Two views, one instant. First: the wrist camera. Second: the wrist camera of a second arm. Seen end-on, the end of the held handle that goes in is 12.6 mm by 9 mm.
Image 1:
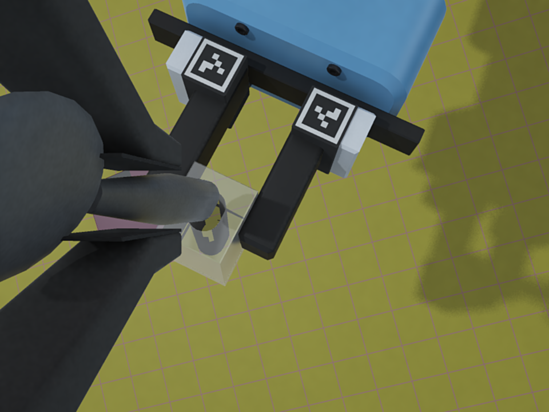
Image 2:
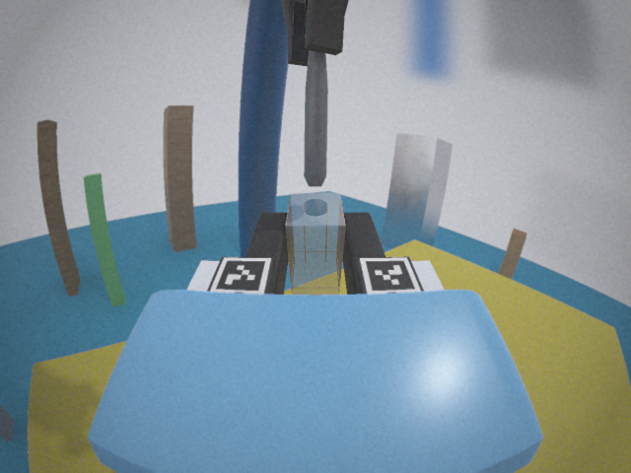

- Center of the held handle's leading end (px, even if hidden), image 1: (205, 200)
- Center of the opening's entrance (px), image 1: (206, 210)
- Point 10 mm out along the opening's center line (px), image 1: (204, 201)
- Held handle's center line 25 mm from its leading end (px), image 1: (181, 200)
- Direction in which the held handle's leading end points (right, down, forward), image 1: [0.12, 0.00, 0.99]
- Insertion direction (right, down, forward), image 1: [-0.05, 0.30, 0.95]
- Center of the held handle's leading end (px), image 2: (315, 185)
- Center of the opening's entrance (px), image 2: (315, 207)
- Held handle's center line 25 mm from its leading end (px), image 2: (316, 124)
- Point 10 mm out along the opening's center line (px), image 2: (315, 186)
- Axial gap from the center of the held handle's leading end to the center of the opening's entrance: 10.2 mm
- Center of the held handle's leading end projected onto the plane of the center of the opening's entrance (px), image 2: (315, 207)
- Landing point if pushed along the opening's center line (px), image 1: (207, 210)
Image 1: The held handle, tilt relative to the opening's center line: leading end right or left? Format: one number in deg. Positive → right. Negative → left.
13
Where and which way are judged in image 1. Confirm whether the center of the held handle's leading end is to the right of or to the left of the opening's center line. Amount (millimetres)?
0.1 mm right
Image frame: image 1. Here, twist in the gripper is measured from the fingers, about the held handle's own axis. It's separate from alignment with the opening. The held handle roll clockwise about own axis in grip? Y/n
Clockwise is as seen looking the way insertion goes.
Yes
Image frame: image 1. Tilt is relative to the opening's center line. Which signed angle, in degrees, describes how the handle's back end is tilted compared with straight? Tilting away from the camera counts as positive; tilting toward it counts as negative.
-15°
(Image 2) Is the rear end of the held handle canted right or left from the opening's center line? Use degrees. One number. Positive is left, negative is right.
-1
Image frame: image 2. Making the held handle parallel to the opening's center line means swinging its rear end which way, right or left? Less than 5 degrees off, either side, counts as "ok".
ok
